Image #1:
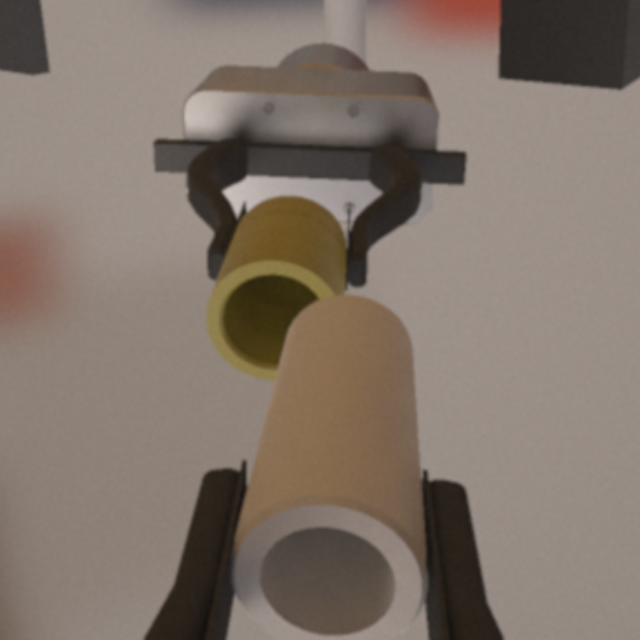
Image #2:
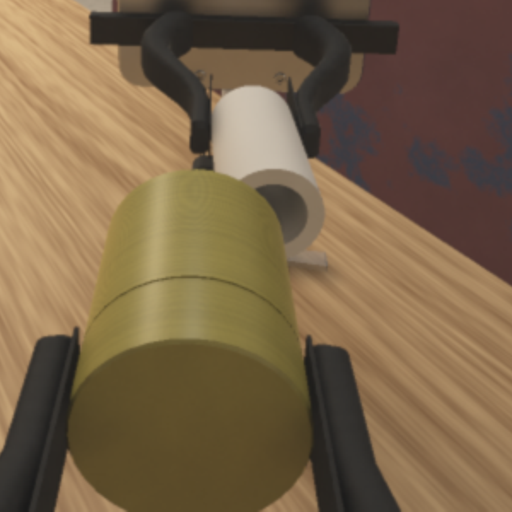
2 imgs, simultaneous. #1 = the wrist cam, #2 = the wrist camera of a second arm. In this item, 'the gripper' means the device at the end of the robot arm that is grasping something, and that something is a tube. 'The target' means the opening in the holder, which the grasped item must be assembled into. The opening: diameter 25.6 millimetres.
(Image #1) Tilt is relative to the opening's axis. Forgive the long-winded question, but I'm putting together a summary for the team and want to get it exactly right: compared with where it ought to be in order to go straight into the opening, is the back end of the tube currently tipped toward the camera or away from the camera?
Toward

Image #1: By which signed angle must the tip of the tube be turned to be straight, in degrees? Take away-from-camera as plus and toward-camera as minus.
-2.1°

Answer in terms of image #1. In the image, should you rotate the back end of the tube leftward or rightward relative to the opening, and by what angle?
Rightward, 2.4°

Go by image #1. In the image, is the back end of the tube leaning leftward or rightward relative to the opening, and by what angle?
Leftward, 2.4°

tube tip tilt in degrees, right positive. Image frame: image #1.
2.4

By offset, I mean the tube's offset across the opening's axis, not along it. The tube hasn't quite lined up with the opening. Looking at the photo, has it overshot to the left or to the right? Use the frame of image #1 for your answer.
It has overshot to the right.

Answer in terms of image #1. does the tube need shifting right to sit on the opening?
no

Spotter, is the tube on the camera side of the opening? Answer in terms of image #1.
Yes
